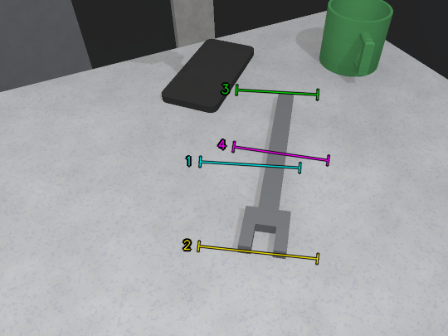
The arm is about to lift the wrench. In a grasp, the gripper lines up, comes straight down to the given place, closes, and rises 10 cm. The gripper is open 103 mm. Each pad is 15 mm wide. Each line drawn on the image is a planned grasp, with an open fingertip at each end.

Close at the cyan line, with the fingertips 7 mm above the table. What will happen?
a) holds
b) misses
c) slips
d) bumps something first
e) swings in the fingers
a
